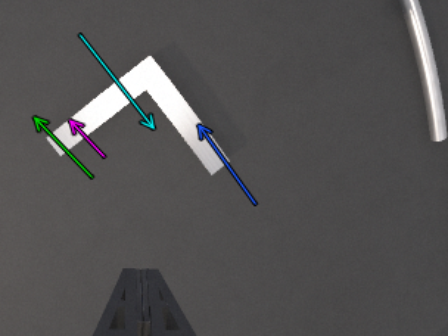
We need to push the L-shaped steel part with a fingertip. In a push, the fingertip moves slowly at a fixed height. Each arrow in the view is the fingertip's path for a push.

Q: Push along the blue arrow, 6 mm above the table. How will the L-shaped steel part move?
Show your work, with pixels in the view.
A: The push goes from (255, 203) to (199, 125).
In the view, it goes mostly up.
The center of mass is at (143, 114).
The push's line passes right of the center of mass.
Pushing up, right of the center of mass, turns it counterclockwise.
Answer: It slides, and turns counterclockwise by about 15° (seen from above).
